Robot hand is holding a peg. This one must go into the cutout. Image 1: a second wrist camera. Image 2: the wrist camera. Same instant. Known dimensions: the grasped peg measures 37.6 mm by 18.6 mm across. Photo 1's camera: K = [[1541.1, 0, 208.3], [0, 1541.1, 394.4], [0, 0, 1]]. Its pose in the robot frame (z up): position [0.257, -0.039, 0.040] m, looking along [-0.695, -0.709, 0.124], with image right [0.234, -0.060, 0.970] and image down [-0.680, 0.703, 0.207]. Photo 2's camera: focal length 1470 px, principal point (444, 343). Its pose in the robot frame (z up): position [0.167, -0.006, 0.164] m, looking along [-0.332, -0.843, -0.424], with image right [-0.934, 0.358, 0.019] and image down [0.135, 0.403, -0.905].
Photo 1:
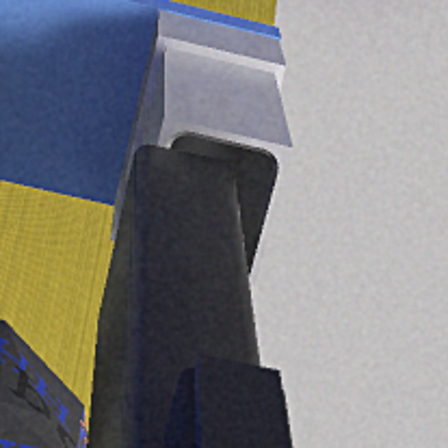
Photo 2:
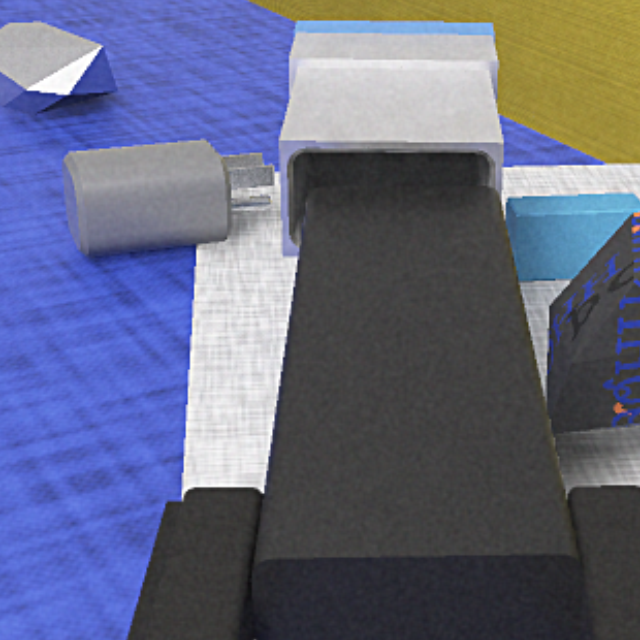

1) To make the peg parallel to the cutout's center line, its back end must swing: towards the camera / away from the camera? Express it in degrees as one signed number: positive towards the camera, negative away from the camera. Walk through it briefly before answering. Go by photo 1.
If it were straight, the peg would be seen about 20° from end-on
It's seen about 21° from end-on
Its back end leans 21 - 20 = 1° away from the camera, so its tip points towards the camera
Final answer: 1
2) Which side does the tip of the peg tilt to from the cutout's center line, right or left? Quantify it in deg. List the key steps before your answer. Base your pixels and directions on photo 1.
Tip at (164, 248)
50 mm back along its center line: (165, 364)
If it were straight, that would be at (163, 360)
The difference has a component of 2.1 px right
At about 6.42 px/mm, that's 2.1 / 6.42 = 0.3 mm
Its back end leans asin(0.3 / 50) = 0° that way
Final answer: 0°
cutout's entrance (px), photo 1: (200, 242)
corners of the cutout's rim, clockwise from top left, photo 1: (174, 133), (276, 157), (225, 344), (127, 323)
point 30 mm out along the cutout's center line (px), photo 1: (203, 304)
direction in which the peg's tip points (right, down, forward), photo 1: [-0.03, -0.45, 0.89]
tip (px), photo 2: (403, 231)
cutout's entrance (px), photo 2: (391, 201)
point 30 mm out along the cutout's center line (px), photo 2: (390, 258)
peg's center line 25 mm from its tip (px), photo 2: (405, 280)
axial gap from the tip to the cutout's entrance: 0.5 mm
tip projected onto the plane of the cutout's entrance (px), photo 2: (403, 231)
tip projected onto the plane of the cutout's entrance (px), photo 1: (164, 247)
